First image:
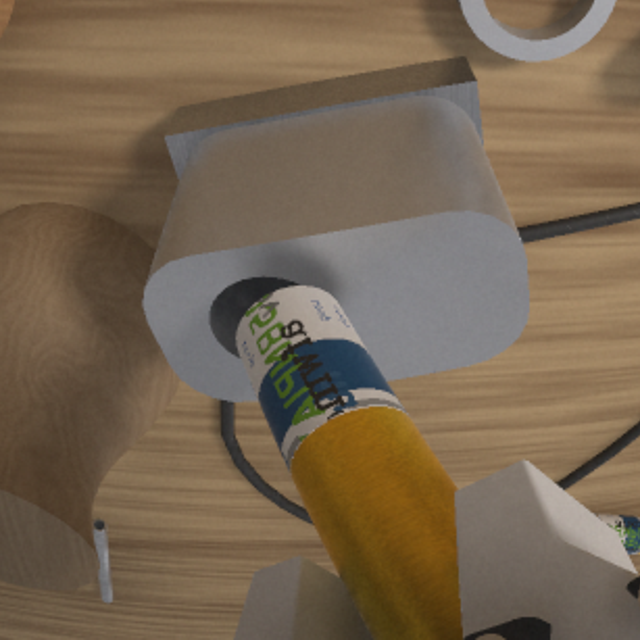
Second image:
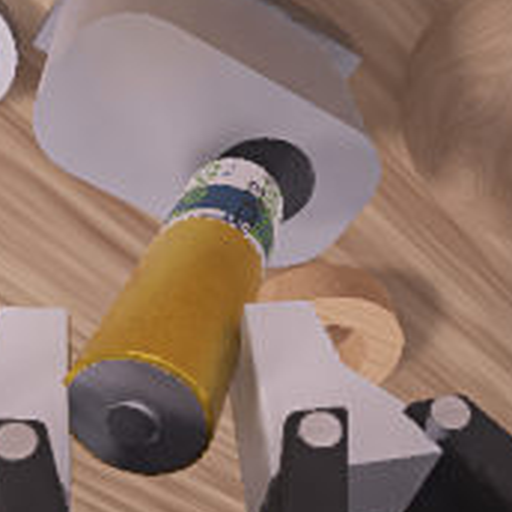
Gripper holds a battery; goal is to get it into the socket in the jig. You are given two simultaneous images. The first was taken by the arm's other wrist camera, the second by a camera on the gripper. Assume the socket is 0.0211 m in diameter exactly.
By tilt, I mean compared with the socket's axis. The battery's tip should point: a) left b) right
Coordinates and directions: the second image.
a
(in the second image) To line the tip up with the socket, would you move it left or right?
Right
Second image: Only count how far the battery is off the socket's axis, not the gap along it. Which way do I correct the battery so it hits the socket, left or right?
right
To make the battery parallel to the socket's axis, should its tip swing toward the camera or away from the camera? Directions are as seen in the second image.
Toward
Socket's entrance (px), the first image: (269, 324)
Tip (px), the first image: (289, 329)
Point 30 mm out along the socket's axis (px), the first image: (262, 466)
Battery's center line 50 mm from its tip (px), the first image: (433, 588)
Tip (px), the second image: (233, 204)
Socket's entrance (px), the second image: (260, 184)
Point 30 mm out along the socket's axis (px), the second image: (281, 289)
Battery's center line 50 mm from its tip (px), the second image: (167, 350)
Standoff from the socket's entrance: 6 mm
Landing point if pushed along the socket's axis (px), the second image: (231, 186)
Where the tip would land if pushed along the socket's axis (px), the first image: (290, 306)
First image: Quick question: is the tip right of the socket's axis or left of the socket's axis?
Right
